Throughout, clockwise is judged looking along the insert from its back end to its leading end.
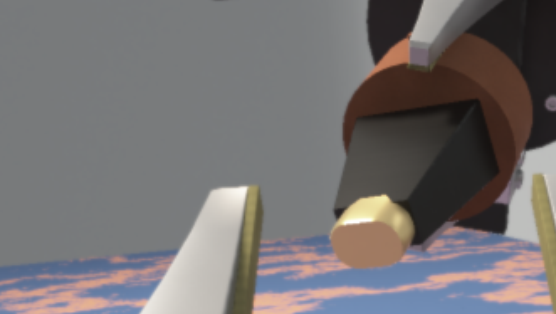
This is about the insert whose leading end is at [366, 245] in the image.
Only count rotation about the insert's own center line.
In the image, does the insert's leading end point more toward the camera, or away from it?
Toward
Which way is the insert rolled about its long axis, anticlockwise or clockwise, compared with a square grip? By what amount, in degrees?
Clockwise, 18.5 degrees
